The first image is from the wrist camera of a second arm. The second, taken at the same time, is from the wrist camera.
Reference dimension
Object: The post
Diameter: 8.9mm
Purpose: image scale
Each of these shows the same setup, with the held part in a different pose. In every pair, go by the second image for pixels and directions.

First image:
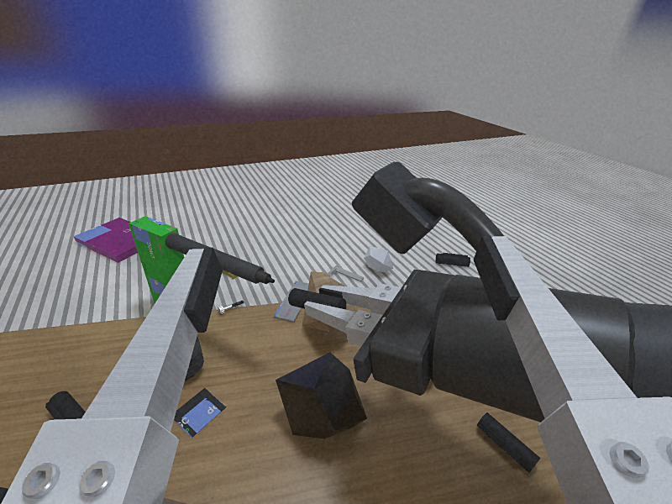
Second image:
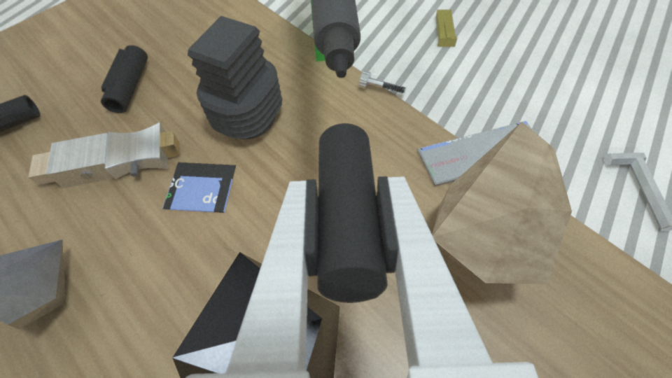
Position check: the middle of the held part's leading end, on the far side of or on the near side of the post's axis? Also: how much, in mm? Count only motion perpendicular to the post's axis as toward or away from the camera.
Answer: far side, 6.1 mm

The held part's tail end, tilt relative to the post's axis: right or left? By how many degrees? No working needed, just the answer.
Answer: left, 1.5°

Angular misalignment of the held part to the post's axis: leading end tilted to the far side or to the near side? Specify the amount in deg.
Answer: far side, 13.1°
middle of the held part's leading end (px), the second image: [344, 142]
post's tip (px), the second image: [341, 74]
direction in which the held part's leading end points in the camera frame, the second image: [-0.02, -0.73, 0.69]

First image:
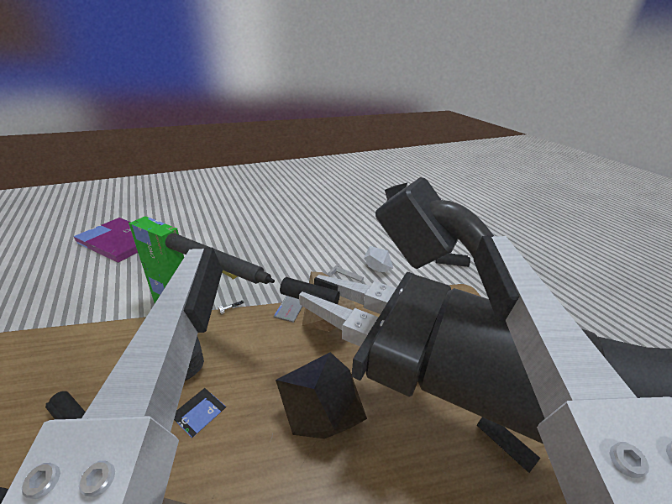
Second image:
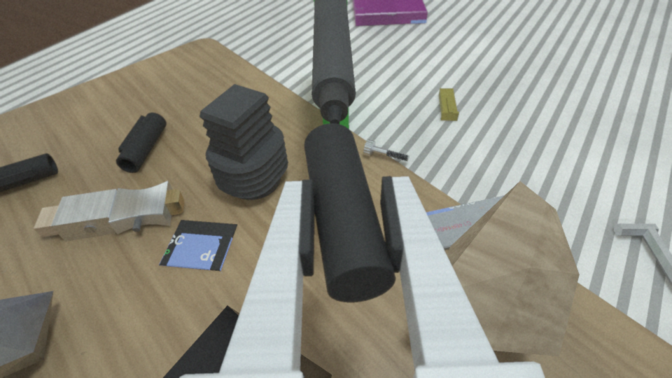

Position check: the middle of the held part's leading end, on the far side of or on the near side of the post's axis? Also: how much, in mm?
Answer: near side, 1.7 mm

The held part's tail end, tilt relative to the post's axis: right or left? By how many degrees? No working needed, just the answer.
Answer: right, 7.7°

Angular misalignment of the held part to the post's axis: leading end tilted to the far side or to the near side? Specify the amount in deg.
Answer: far side, 0.3°
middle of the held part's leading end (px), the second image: [329, 143]
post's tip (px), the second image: [334, 123]
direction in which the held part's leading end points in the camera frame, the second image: [-0.16, -0.72, 0.67]

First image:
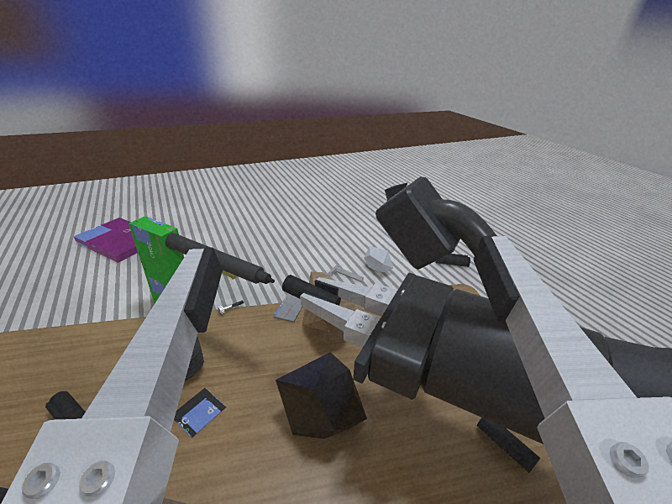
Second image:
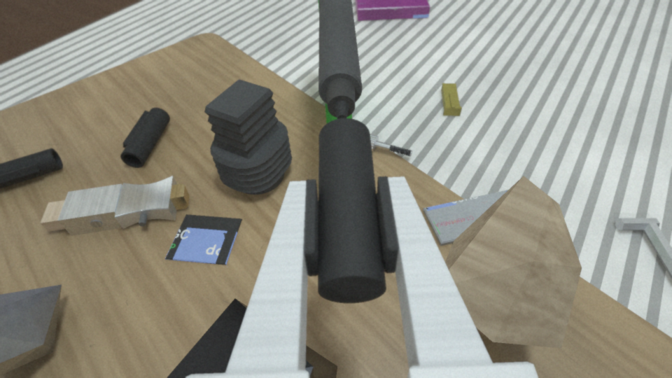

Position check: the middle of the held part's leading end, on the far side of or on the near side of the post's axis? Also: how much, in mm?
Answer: near side, 3.6 mm

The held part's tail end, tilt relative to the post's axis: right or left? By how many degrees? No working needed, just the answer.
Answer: left, 0.4°

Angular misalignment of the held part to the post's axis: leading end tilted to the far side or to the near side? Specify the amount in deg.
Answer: near side, 4.3°
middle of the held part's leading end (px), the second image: [344, 136]
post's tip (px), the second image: [342, 118]
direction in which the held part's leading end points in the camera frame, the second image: [-0.02, -0.79, 0.61]

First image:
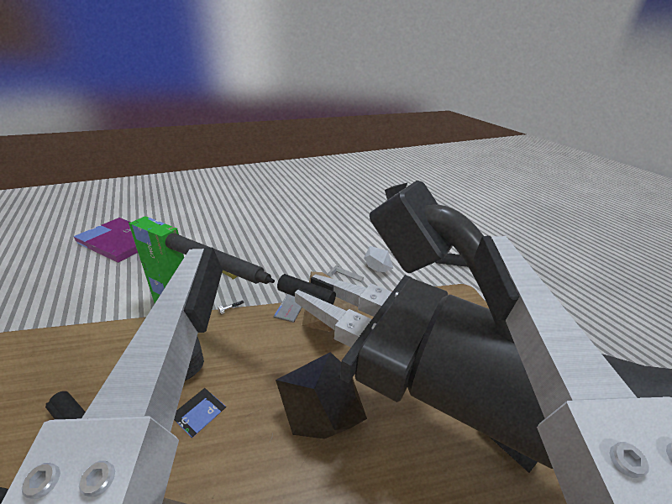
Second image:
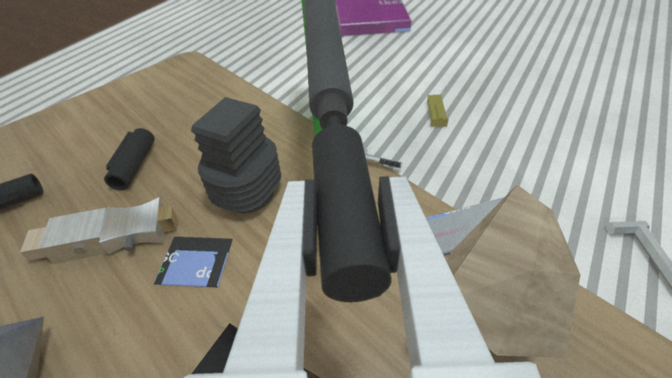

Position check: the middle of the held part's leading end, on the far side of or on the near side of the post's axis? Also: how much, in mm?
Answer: near side, 2.4 mm

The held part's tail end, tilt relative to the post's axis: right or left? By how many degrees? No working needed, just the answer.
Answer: right, 0.7°

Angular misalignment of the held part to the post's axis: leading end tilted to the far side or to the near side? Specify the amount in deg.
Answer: far side, 1.0°
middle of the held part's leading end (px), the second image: [337, 144]
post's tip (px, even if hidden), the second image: [335, 133]
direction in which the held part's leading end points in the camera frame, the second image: [-0.09, -0.71, 0.70]

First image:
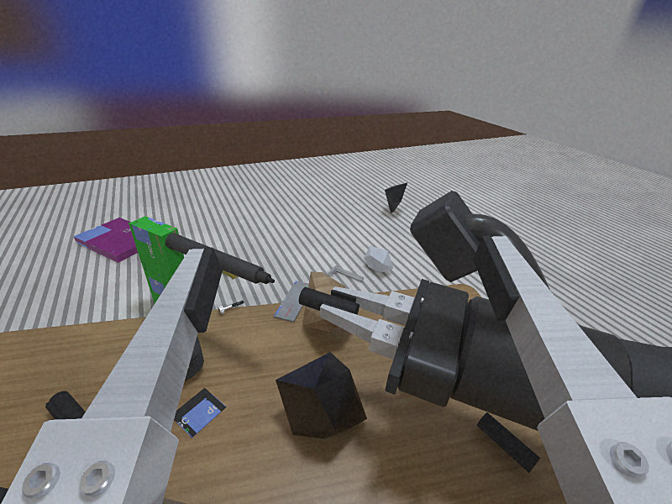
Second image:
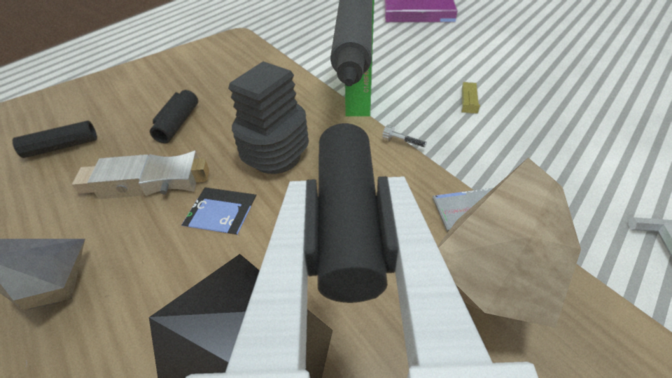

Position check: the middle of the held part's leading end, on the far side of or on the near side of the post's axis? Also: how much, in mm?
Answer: far side, 2.1 mm

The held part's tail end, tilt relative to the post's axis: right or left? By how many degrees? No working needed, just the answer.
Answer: right, 5.3°
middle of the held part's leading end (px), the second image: [344, 142]
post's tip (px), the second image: [348, 82]
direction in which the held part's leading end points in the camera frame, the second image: [-0.02, -0.73, 0.69]
